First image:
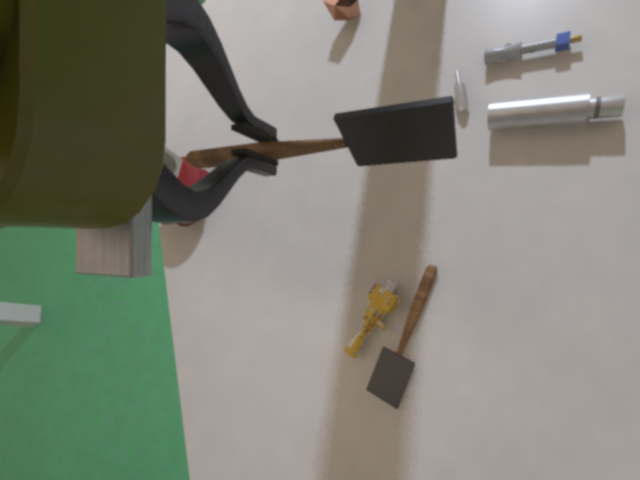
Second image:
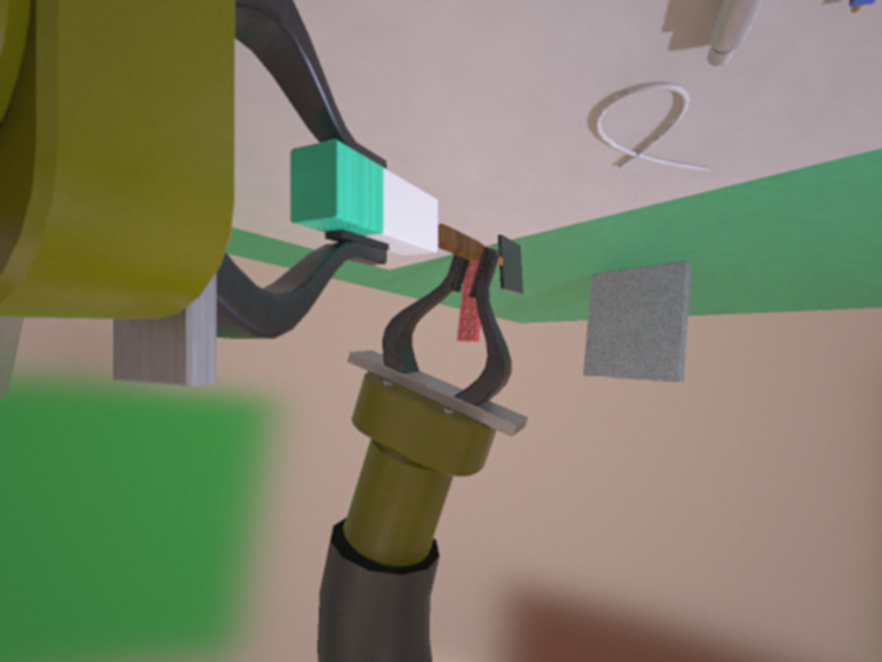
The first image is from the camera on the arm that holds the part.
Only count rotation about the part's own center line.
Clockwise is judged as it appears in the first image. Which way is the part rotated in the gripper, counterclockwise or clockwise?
clockwise

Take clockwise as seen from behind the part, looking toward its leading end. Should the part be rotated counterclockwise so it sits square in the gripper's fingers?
yes

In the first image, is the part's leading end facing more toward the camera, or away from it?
away

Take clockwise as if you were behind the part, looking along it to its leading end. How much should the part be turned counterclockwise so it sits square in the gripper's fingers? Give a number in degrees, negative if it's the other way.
22
